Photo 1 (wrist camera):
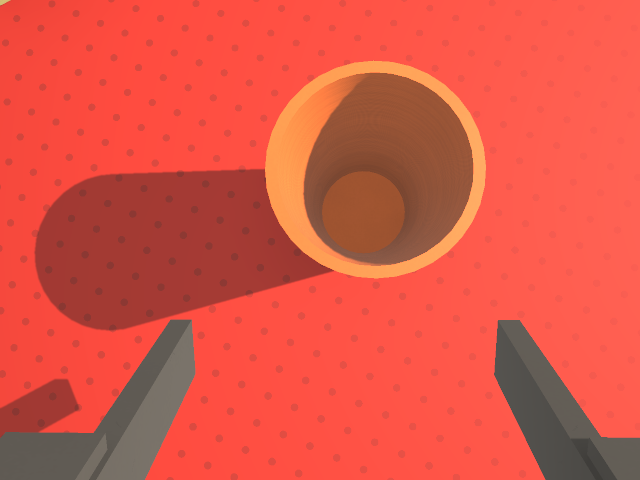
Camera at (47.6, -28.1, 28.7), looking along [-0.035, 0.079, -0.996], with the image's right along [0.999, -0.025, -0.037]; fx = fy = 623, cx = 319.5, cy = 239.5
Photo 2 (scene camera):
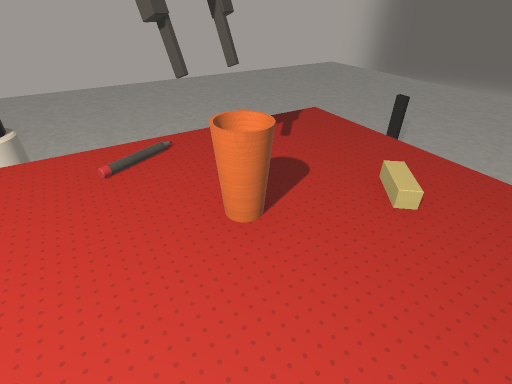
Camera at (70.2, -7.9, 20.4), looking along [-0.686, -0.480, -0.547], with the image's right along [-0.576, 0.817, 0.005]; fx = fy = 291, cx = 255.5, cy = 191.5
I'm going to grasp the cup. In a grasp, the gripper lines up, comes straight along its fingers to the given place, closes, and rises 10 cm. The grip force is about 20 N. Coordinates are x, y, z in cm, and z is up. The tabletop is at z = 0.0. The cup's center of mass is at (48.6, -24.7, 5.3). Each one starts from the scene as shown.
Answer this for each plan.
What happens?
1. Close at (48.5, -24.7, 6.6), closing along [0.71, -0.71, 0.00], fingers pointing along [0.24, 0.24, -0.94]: It's held firmly, and lifts cleanly.
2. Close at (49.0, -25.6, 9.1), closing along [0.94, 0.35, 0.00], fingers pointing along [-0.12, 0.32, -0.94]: It's held firmly, and lifts cleanly.
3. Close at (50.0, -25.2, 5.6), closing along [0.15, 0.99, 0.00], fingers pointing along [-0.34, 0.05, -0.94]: It's held firmly, and lifts cleanly.
